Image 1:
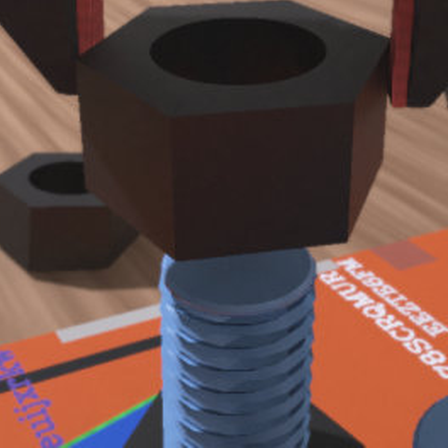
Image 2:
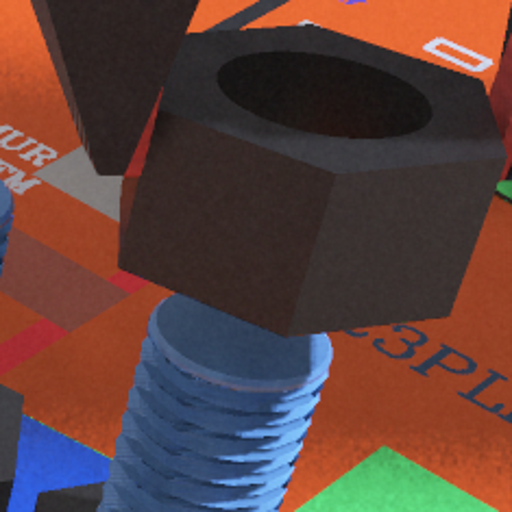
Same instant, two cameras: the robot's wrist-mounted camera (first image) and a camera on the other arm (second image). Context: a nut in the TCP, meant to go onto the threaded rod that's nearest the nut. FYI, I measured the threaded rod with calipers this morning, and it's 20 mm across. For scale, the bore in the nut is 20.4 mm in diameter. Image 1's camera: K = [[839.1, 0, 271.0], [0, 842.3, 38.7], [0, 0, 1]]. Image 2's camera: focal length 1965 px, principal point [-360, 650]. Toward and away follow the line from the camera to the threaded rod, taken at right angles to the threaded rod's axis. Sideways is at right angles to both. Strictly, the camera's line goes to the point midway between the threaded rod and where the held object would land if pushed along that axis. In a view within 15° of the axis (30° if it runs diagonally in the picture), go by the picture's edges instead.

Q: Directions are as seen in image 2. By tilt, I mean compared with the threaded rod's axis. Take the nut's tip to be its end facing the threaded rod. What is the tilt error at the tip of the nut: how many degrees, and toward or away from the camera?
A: 3° toward the camera

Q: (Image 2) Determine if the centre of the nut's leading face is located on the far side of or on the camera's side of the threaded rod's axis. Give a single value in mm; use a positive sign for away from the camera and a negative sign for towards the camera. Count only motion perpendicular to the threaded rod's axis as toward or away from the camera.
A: -2

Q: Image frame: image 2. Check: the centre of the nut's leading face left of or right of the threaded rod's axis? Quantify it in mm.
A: right, 1 mm

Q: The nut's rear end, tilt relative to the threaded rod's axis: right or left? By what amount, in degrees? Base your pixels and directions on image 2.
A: left, 1°

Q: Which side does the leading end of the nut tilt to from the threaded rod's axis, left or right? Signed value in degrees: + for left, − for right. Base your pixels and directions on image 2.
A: -1
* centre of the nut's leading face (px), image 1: [239, 176]
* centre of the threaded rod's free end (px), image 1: [238, 260]
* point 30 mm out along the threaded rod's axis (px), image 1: [241, 32]
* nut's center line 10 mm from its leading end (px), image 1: [238, 102]
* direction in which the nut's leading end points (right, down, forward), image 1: [-0.01, 0.93, 0.37]
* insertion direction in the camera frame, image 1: [-0.02, 0.95, 0.32]
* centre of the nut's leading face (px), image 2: [276, 251]
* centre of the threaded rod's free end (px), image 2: [242, 331]
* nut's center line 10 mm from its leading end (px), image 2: [303, 160]
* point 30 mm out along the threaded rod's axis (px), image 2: [324, 68]
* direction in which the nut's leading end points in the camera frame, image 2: [-0.06, 0.77, 0.63]
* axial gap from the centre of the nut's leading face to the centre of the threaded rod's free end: 11 mm
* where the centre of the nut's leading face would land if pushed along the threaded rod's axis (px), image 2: [248, 340]
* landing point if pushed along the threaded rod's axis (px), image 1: [238, 252]

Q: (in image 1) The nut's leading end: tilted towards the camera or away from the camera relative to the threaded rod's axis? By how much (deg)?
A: away, 3°

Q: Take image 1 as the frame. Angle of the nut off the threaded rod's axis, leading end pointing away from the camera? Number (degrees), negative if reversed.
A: 3

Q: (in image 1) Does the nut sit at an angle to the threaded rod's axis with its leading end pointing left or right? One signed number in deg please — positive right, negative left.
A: 1

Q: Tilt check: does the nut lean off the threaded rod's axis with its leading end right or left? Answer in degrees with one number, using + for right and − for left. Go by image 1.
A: 1
